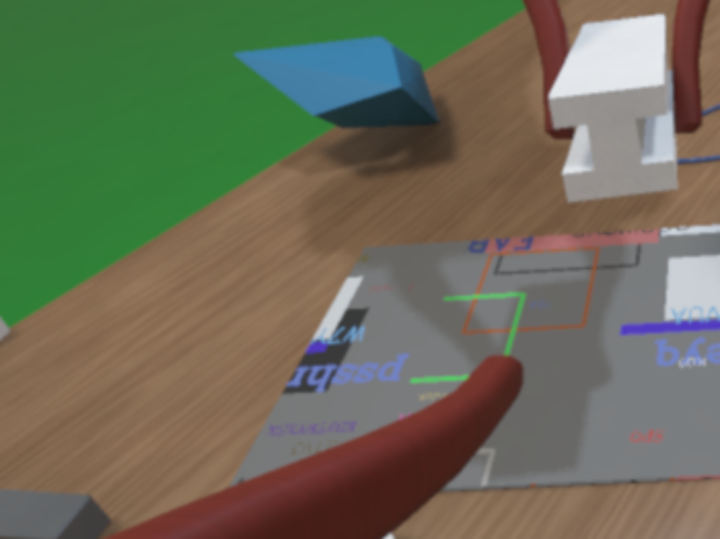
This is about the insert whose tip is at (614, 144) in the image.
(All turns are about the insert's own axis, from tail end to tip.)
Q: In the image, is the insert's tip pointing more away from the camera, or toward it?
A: toward
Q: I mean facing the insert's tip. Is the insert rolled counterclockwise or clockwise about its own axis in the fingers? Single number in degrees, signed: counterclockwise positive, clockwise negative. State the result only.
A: 5
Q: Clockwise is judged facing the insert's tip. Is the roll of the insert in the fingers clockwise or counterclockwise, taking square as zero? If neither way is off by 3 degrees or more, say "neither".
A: counterclockwise
